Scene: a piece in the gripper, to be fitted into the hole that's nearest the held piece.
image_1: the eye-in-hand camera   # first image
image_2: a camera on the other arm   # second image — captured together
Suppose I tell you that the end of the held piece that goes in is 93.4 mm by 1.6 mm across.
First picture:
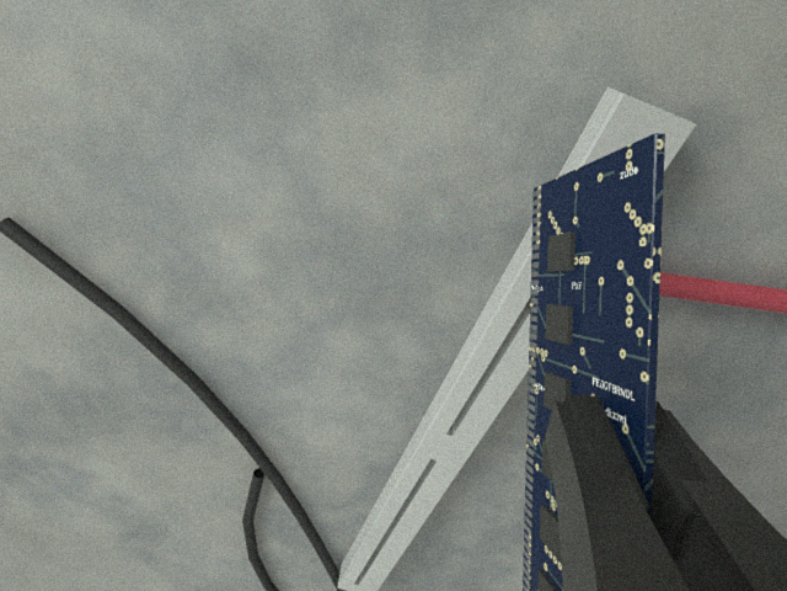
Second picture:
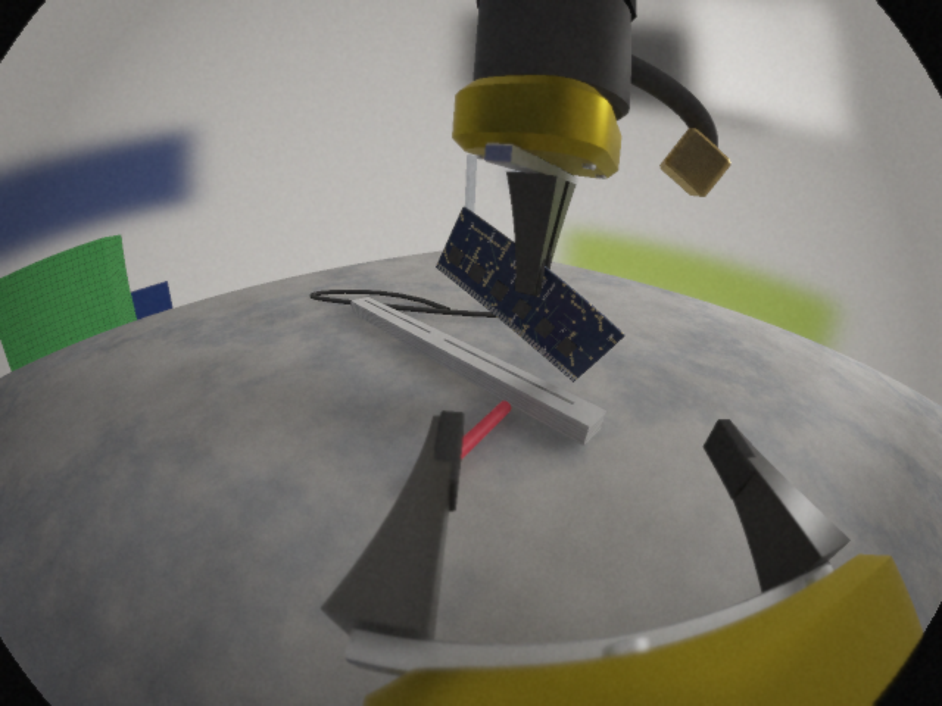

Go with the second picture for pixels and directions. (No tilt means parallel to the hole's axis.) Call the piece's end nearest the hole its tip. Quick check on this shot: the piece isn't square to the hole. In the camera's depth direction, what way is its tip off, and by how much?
Away from the camera, 24°
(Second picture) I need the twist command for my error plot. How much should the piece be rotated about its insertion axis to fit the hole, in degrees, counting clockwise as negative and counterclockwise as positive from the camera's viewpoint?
-17°
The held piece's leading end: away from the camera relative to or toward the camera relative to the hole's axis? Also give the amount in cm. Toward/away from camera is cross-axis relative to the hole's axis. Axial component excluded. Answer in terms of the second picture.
0.0 cm
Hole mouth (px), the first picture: (515, 328)
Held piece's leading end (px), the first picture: (530, 392)
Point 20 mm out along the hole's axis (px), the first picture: (527, 376)
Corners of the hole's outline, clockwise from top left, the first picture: (605, 175), (614, 179), (454, 433), (448, 430)
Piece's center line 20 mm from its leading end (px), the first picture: (577, 418)
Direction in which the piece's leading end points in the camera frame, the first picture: [-0.14, -0.03, 0.99]
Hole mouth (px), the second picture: (499, 366)
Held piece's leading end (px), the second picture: (504, 322)
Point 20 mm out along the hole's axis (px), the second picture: (502, 332)
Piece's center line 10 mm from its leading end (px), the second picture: (513, 309)
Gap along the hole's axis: 2.6 cm
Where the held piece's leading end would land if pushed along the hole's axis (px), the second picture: (499, 366)
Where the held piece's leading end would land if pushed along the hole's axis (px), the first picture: (515, 328)
